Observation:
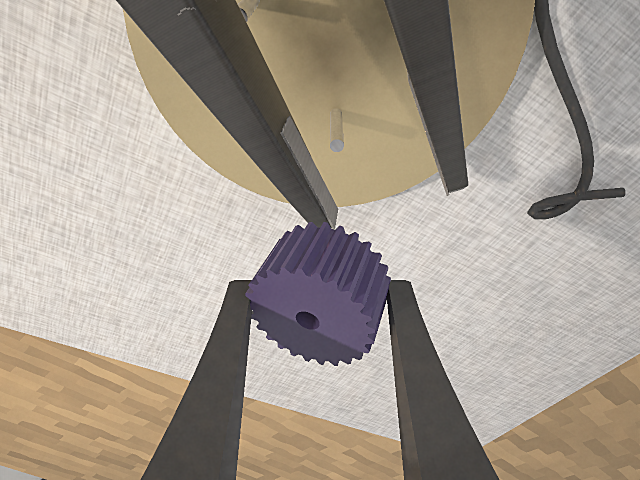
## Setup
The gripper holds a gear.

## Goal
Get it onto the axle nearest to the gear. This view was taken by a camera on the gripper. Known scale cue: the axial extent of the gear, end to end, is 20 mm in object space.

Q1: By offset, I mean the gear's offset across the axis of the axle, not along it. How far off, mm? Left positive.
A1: 2.9 mm
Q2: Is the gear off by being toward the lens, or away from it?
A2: Away from the lens, 8.0 mm.
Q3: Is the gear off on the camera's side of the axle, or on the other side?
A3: the other side
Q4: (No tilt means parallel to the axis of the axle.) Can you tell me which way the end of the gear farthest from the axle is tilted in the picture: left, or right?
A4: Left
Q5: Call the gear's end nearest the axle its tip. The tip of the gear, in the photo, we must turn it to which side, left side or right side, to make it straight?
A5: left
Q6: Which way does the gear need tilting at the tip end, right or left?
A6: Left
